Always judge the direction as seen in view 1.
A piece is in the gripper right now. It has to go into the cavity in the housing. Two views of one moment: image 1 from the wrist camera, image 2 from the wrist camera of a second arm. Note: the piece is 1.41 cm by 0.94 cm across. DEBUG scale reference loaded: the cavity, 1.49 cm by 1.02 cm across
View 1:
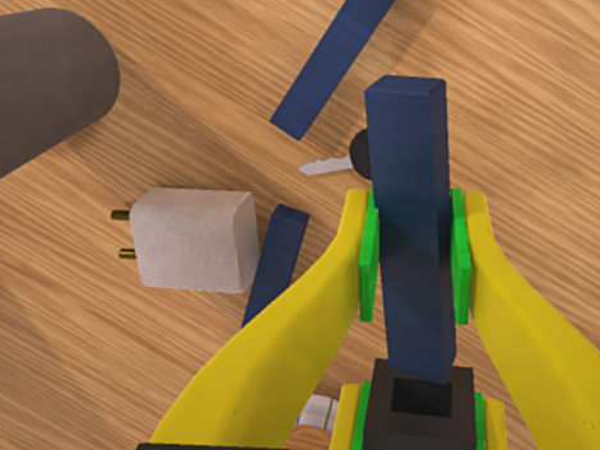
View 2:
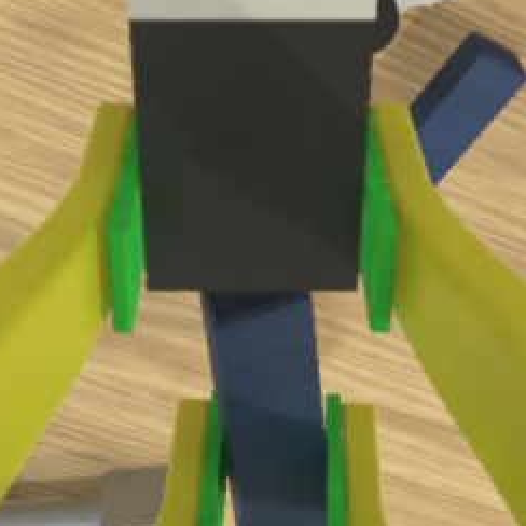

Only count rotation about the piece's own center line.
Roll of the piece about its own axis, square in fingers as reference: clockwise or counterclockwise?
clockwise
